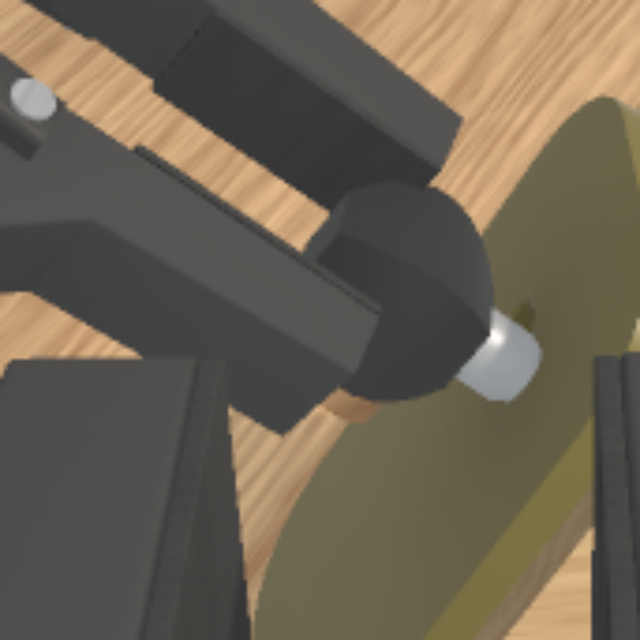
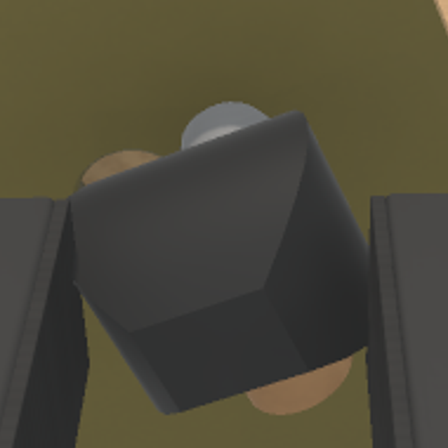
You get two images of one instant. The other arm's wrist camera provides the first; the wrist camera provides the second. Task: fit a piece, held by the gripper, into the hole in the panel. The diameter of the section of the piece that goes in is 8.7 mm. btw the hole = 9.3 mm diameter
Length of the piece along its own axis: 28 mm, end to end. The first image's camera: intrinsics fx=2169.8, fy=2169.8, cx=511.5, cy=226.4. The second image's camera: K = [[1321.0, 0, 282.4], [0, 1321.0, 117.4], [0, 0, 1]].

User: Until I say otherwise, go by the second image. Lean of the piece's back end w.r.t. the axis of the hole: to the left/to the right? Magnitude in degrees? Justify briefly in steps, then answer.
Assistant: Tip at [232, 135]
20 mm back along its center line: [224, 282]
If it were straight, that would be at [259, 290]
The difference has a component of 34.3 px to the left
At about 13.38 px/mm, that's 34.3 / 13.38 = 2.6 mm
Its back end leans asin(2.6 / 20) = 7° that way, so its tip points to the right
So: Left, 7°
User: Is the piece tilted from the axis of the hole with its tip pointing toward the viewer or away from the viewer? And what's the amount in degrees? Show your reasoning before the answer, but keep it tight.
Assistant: Tip at [232, 135]
20 mm back along its center line: [224, 282]
If it were straight, that would be at [259, 290]
The difference has a component of 10.1 px toward the viewer
At about 9.95 px/mm, that's 10.1 / 9.95 = 1.0 mm
Its back end leans asin(1.0 / 20) = 3° that way, so its tip points away from the viewer
So: Away, 3°
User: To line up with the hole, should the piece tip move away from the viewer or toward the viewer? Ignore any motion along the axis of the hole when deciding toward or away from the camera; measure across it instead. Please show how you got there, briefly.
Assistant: The second image: tip at [232, 135], hole at [130, 195]
The first image: tip at [522, 375], hole at [511, 338]
Let g be the gap along the axis, d the offset away from the second image's camera, and s the offset to the right in the second image
s ≈ 9.5 mm
In the second image it looks -4.6 mm out along the axis: 0.62 g + 0.79 d - 0.05 s = -4.6
In the first image it looks -2.9 mm out along the axis: 0.95 g + 0.24 d - 0.22 s = -2.9
Solving: g = 0.6 mm, d = -5.7 mm
So: Away
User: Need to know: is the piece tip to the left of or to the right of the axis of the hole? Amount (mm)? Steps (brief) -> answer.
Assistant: Tip at [232, 135], hole at [130, 195]
Gap along the axis ≈ 0.6 mm
Pushed straight in, it lands at [231, 131]
Its miss has a component of 107.7 px to the right
Scale that way ≈ 11.31 px/mm
Offset = 107.7 / 11.31 = 9.5 mm
So: Right, 9.5 mm
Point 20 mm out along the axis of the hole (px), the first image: [363, 264]
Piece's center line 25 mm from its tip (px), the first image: [340, 251]
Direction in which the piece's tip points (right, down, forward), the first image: [0.79, 0.56, 0.25]
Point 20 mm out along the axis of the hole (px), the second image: [140, 355]
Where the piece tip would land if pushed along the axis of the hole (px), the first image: [527, 377]
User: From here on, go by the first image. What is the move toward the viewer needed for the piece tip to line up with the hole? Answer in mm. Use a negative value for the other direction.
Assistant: -10.6
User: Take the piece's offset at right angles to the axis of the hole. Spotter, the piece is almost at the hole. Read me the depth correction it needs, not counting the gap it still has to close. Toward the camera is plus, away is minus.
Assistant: -10.6 mm
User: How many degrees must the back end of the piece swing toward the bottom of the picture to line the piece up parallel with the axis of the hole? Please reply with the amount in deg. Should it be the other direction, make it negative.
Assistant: 7
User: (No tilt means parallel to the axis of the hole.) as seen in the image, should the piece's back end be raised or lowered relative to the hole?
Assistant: it should be lowered.
